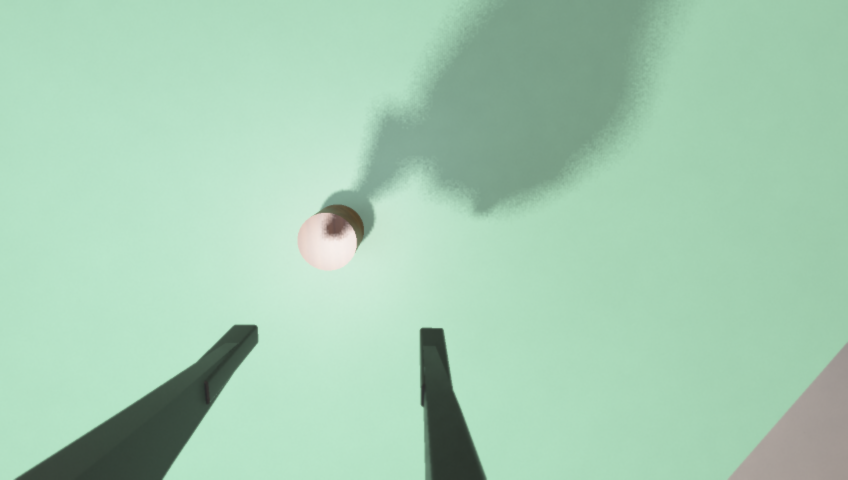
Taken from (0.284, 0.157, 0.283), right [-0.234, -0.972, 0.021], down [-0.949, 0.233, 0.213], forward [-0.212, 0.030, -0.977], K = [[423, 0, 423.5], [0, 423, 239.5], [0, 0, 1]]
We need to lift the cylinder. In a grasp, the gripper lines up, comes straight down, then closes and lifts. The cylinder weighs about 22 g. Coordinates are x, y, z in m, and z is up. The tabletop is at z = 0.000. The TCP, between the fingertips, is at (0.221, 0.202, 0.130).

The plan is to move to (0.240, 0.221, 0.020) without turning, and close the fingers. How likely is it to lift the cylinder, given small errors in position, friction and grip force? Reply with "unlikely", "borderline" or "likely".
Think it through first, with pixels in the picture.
Open fingertips: (282, 239) and (380, 241)
Their height above the table: 0.020 m
Way in: clear.
The fingers overlap it by 0.018 m from their tips.
Width at the pads: 0.034 m
Once gripped, the pads press on it head-on.
Weight: about 22 g
Center of mass: (333, 235), 0.003 m horizontally from the middle of where it's gripped
The pads can hold that.
Answer: likely
